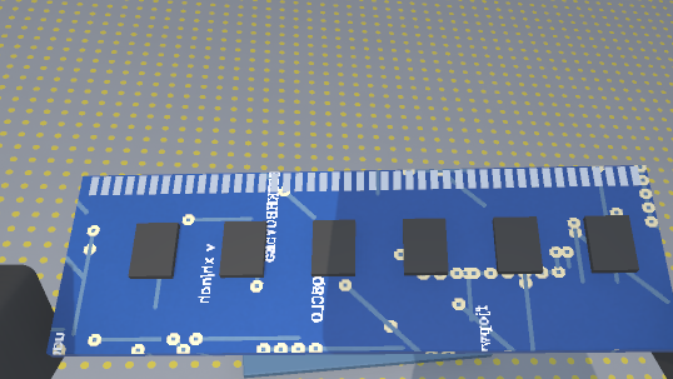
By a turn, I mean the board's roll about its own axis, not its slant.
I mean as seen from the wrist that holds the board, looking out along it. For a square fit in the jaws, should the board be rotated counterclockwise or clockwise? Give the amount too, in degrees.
clockwise, 2°

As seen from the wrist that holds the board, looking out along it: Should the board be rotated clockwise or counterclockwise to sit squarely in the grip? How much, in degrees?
clockwise, 2°
